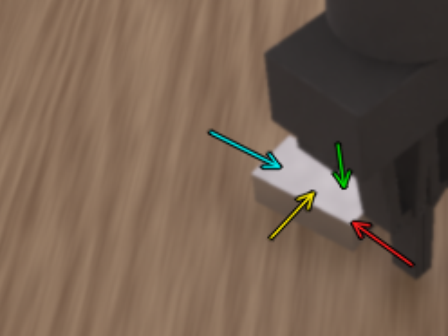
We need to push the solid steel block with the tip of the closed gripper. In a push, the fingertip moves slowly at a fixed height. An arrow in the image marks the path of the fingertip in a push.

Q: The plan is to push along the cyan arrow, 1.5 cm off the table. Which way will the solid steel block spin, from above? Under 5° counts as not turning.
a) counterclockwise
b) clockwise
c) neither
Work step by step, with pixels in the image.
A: The push goes from (210, 132) to (278, 166).
In the image, it goes mostly right.
The center of mass is at (320, 192). Projected to the push's height, it's at (320, 187).
The push's line passes through the center of mass.
Pushing right, through the center of mass, slides it with almost no turn.
Answer: c
